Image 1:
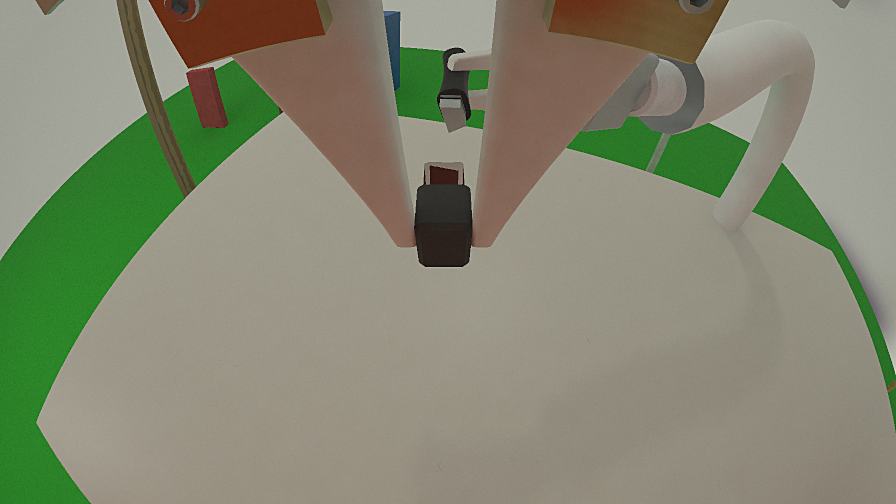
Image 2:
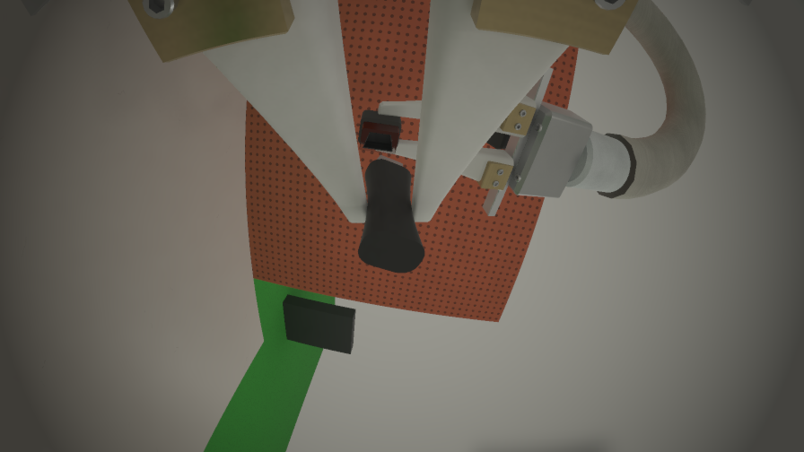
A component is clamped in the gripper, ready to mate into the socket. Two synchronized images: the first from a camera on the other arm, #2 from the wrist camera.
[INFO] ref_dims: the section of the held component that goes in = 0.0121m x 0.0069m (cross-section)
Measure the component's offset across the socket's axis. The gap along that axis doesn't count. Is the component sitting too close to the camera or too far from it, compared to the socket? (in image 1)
Too close
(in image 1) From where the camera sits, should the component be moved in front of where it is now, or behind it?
behind
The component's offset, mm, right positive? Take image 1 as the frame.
3 mm
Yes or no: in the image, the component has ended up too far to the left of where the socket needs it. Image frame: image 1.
No
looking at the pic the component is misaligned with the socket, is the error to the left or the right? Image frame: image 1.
to the right
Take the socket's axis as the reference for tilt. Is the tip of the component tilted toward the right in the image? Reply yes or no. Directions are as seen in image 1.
no
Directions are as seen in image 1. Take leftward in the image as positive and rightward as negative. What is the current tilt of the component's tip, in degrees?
2°
